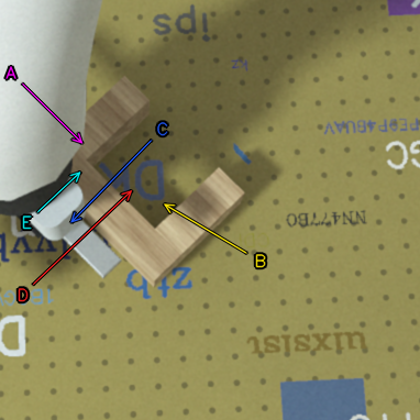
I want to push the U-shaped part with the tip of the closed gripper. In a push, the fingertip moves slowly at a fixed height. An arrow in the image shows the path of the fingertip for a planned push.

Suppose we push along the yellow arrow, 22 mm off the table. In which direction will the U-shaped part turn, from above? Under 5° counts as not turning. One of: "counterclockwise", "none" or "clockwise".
none
